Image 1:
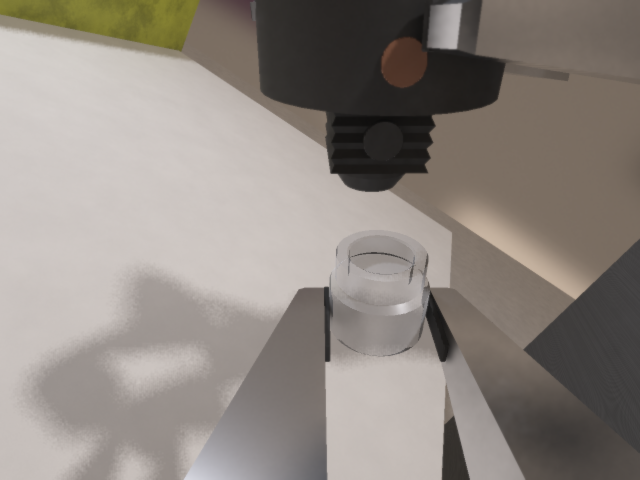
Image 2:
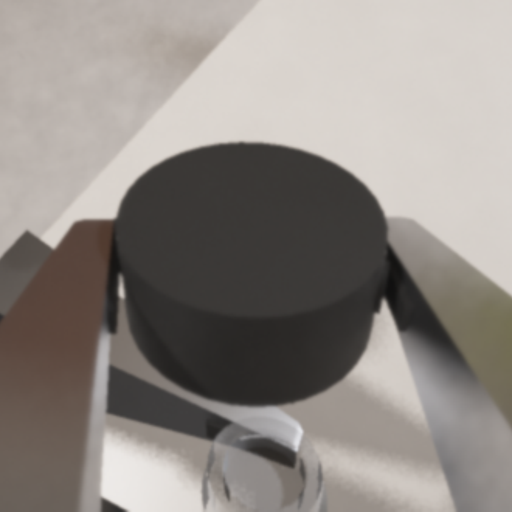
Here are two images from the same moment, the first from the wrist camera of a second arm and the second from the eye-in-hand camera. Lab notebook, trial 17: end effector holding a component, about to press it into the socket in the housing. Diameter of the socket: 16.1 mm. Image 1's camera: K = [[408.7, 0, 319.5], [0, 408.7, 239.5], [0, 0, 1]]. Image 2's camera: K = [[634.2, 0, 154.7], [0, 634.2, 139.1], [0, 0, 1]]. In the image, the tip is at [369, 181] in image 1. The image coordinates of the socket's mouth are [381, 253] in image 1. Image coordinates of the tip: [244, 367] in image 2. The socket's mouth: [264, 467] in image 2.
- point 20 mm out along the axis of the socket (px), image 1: [388, 177]
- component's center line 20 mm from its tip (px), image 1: [376, 78]
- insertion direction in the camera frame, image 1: [0.00, 0.85, 0.53]
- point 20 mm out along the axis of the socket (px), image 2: [265, 404]
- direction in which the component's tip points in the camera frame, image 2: [0.06, 0.84, 0.54]
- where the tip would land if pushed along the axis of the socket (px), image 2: [244, 435]
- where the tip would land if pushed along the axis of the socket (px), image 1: [363, 266]
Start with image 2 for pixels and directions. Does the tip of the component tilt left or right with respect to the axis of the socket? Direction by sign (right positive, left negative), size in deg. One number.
-1
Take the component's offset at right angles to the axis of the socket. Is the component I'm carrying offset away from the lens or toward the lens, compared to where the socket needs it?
It's offset away from the lens.
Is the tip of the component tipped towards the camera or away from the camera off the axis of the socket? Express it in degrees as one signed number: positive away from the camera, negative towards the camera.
1
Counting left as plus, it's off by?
3.9 mm
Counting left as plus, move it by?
-3.9 mm
